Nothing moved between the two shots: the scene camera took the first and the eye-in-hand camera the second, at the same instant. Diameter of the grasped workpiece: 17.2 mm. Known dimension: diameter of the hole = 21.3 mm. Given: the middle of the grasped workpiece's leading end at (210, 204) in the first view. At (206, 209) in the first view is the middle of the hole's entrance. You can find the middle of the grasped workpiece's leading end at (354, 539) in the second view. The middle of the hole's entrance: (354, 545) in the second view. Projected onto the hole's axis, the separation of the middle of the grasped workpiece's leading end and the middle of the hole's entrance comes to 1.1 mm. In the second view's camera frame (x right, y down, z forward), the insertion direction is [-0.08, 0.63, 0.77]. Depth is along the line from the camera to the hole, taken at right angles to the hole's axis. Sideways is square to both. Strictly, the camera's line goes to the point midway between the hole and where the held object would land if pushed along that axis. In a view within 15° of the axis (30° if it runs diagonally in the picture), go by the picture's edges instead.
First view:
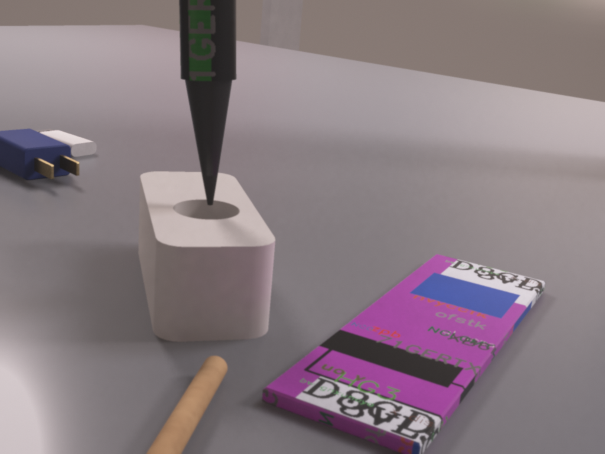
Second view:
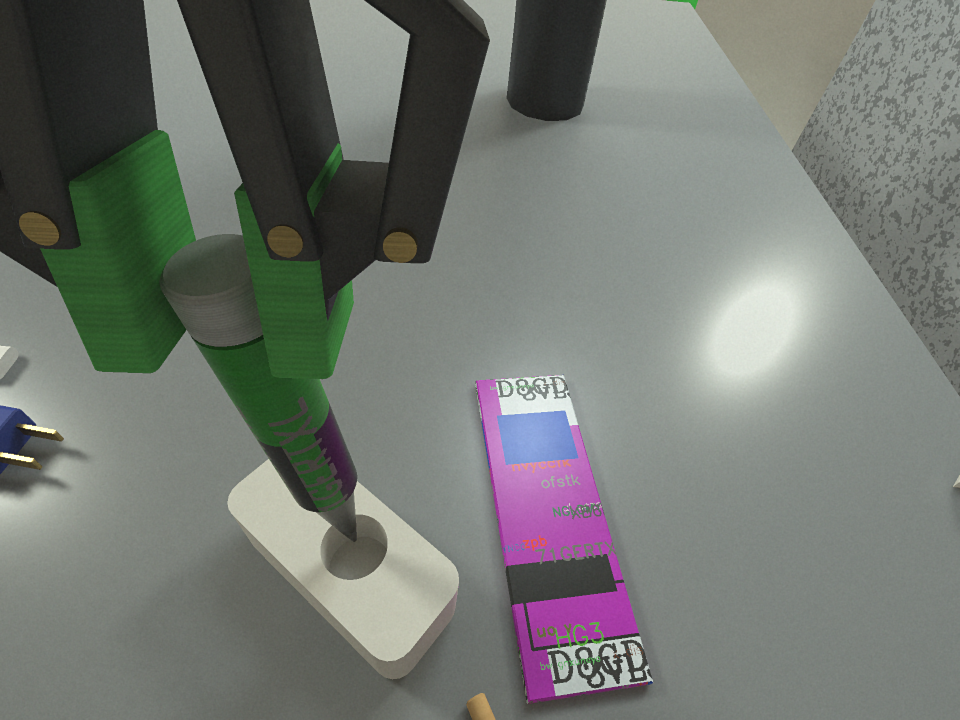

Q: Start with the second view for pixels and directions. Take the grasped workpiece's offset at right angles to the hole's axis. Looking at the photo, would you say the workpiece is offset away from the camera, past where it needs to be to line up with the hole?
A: Yes
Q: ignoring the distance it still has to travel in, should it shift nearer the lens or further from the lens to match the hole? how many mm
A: nearer the lens, 1.7 mm
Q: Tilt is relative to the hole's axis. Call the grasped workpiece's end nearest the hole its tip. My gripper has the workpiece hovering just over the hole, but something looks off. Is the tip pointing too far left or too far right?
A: Too far right.
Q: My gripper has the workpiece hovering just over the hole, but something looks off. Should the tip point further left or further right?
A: Further left.
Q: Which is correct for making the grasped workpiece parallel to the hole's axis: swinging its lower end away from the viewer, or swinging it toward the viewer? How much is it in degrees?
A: 3° away
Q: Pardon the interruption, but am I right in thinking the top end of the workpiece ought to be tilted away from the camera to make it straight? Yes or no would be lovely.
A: No
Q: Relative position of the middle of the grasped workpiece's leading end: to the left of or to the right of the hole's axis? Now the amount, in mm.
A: 0.5 mm right
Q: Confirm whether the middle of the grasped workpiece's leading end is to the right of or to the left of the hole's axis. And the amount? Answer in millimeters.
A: 0.5 mm right
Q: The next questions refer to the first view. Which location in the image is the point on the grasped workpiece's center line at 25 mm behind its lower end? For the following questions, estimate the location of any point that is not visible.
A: (209, 127)
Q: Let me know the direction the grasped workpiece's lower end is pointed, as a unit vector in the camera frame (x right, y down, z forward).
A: [-0.02, 0.97, 0.25]
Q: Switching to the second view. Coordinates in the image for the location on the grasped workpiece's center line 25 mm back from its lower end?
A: (337, 505)
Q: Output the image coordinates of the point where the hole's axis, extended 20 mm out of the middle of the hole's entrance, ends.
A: (347, 521)
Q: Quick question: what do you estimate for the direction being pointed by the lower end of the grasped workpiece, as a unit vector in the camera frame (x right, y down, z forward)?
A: [0.01, 0.64, 0.77]
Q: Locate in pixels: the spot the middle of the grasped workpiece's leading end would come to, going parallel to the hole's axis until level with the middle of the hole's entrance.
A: (354, 540)
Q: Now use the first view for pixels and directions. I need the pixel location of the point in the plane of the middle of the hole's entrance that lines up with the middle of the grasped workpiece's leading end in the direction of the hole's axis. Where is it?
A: (210, 208)
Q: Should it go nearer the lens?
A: Yes
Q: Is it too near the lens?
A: No
